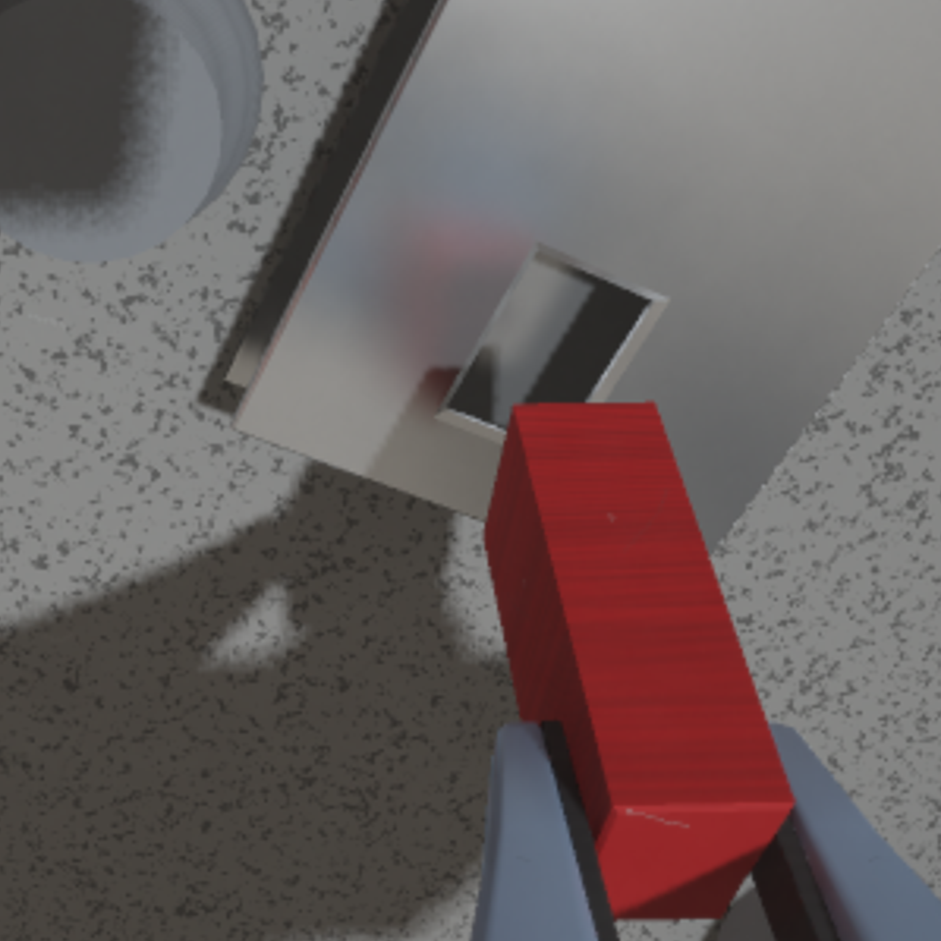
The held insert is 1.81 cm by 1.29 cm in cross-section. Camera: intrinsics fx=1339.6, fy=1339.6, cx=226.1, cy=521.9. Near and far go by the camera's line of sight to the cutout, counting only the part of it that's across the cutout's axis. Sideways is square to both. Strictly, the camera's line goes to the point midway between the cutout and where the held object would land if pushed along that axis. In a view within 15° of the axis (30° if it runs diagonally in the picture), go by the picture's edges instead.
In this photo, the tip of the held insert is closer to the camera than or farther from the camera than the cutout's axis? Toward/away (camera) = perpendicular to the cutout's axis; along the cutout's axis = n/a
farther
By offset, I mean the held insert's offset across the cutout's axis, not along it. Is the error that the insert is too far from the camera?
Yes
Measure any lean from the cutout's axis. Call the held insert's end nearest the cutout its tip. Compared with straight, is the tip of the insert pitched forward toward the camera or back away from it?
The tip is pitched forward toward the camera.
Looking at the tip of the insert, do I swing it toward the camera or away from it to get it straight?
Away
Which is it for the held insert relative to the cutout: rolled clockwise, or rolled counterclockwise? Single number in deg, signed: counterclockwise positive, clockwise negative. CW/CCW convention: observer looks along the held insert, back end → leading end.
24
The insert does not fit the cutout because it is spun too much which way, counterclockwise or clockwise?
counterclockwise
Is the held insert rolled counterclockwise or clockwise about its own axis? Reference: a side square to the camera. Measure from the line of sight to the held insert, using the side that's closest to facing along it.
clockwise
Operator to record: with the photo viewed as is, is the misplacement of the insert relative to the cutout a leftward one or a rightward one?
Leftward
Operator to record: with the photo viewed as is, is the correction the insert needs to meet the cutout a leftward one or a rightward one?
Rightward
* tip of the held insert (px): (563, 469)
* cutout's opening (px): (549, 359)
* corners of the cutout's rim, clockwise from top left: (539, 253), (657, 304), (558, 456), (446, 413)
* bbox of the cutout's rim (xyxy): [446, 253, 657, 456]
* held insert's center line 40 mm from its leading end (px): (667, 851)
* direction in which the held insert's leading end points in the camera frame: [-0.03, -0.75, 0.66]
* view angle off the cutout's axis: 30°
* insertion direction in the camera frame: [-0.05, -0.53, 0.84]
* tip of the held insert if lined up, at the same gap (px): (588, 426)
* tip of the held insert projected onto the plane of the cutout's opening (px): (527, 400)
